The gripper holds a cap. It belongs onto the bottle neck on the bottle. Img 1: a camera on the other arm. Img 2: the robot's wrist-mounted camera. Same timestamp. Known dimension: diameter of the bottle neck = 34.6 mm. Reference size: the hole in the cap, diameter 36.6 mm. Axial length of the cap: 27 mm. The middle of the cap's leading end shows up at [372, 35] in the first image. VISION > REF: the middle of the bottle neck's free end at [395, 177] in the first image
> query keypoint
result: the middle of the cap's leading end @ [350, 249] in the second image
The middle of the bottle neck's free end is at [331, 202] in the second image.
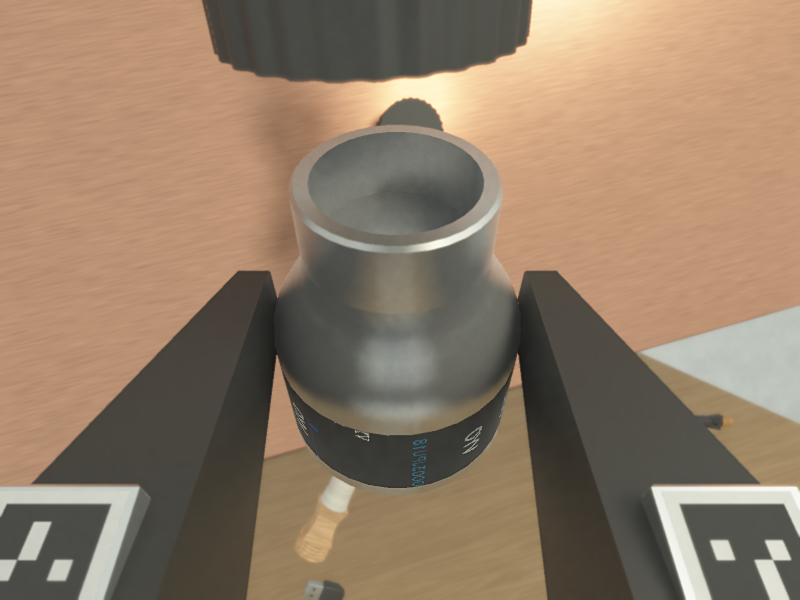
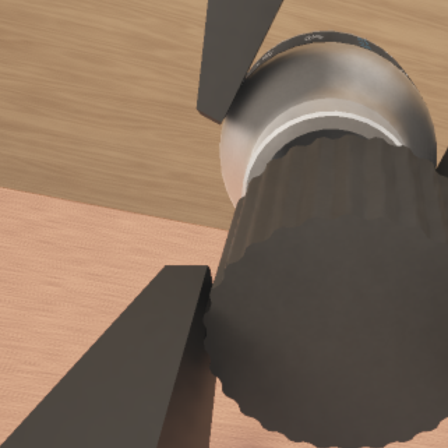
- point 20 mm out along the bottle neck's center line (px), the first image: [394, 51]
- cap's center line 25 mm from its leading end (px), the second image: [349, 338]
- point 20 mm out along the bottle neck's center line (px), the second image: [333, 238]
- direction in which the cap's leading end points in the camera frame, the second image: [0.00, -0.55, 0.84]
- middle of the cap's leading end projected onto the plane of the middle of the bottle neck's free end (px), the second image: [345, 207]
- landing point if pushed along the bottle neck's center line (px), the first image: [377, 179]
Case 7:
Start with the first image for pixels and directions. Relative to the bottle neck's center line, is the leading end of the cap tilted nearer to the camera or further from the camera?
nearer
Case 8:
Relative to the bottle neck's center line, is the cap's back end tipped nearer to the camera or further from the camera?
further
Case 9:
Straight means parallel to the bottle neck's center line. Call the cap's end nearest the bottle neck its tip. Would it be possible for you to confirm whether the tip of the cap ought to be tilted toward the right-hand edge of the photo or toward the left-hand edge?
It ought to be tilted toward the left-hand edge.
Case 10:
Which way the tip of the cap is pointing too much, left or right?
It points too much to the right.
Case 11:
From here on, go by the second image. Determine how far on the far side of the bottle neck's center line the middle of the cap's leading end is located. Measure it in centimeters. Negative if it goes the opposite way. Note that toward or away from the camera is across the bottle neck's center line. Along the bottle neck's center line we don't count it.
0.12
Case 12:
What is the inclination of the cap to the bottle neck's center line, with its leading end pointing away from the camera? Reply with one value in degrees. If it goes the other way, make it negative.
-8
